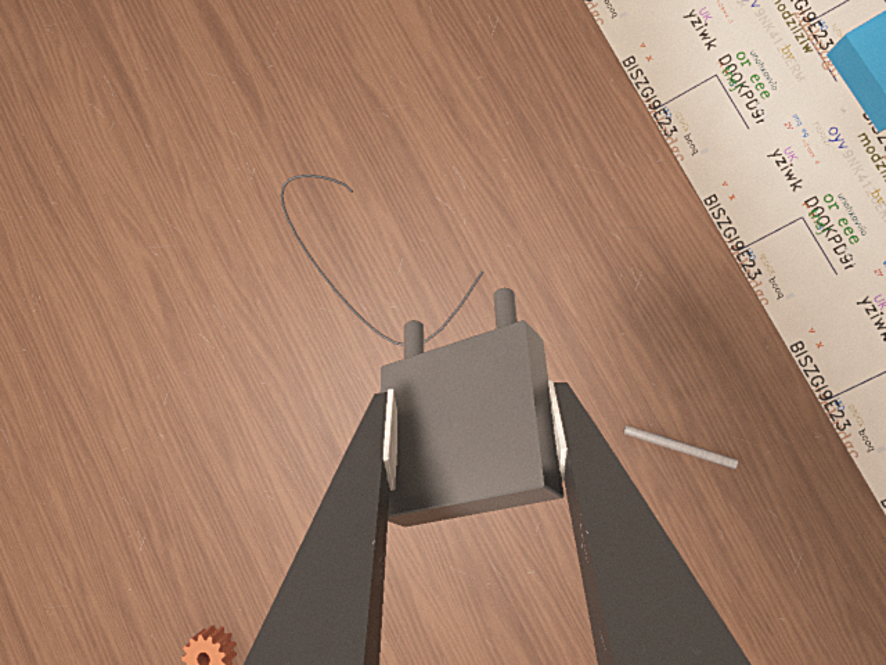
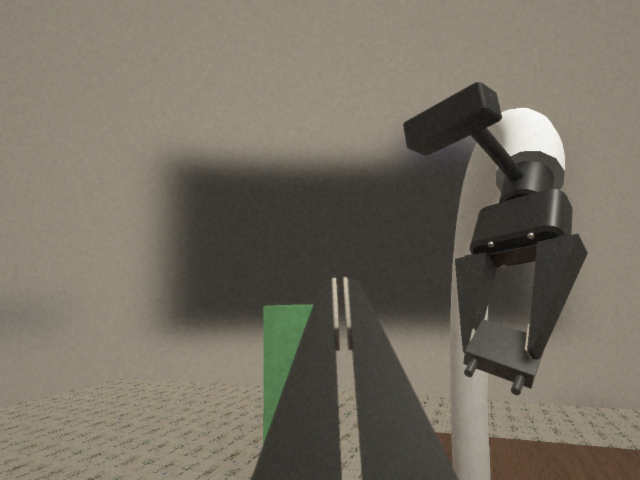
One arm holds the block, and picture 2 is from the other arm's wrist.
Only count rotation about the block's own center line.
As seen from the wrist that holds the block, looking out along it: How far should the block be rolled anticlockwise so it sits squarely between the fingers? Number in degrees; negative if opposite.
-28
